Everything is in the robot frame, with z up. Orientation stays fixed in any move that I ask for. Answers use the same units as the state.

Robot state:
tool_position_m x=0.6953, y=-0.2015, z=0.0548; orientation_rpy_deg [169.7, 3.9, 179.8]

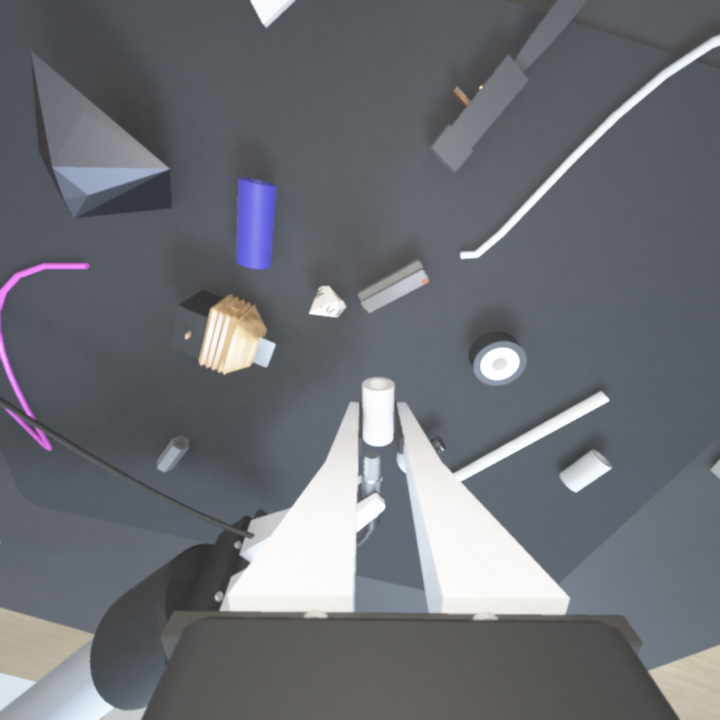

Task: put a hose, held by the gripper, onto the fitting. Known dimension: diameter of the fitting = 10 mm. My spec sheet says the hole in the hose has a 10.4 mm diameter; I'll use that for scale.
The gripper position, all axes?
x=0.6953, y=-0.2015, z=0.0548

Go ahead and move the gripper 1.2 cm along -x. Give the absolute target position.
x=0.6833, y=-0.2015, z=0.0548
